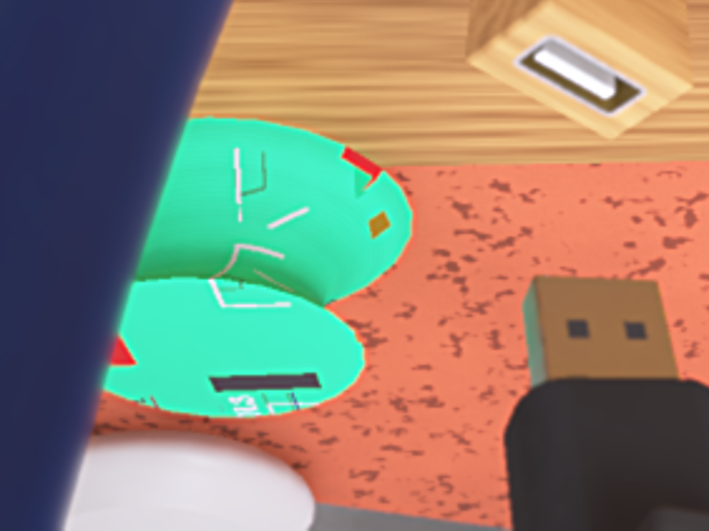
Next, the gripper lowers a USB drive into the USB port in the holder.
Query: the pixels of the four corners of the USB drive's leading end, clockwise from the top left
[533, 272], [658, 278], [643, 308], [520, 303]

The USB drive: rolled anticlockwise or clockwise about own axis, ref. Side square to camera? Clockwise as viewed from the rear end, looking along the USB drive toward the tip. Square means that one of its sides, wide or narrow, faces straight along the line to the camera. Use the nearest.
Clockwise

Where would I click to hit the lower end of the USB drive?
[590, 290]

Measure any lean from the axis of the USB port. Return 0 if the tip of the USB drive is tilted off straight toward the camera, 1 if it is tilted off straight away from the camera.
1

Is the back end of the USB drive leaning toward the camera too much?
Yes

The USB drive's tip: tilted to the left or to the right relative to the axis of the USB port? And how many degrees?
Left, 8°

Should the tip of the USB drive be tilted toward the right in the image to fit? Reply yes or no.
yes

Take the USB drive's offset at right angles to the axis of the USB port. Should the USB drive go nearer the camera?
Yes

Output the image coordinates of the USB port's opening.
[581, 77]

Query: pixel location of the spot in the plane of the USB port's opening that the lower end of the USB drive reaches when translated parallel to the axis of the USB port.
[589, 117]

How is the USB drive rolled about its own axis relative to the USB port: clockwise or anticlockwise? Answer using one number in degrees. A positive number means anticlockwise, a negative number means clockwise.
25

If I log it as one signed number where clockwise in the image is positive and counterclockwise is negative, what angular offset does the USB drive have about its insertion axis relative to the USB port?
-25°

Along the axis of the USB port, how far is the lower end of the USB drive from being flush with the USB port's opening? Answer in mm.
19.6 mm

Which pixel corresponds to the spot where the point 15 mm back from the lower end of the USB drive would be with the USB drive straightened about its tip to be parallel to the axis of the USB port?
[590, 457]

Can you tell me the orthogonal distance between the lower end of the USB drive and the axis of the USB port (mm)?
6.7 mm
